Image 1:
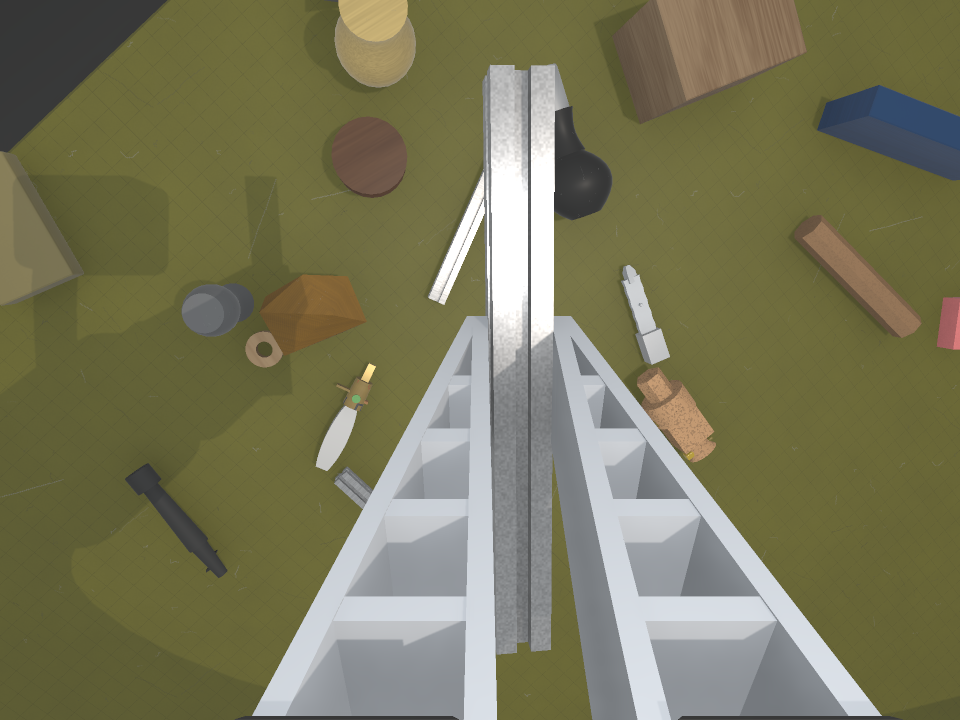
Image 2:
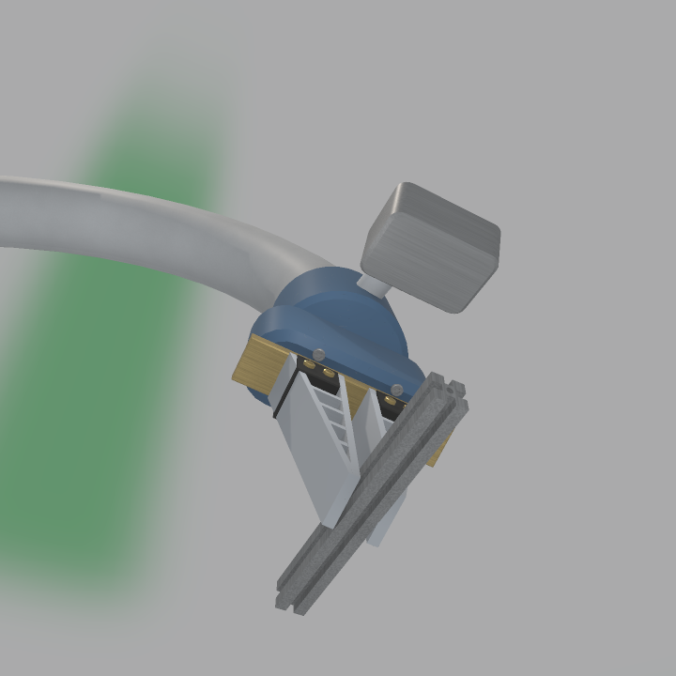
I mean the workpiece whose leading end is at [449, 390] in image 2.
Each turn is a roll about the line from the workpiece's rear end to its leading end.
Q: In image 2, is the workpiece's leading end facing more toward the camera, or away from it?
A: toward

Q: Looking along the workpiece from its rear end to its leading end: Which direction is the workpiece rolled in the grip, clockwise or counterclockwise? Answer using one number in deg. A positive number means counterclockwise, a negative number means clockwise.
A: -6

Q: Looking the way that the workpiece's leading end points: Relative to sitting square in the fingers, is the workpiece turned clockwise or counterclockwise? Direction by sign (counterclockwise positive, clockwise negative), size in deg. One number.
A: -6
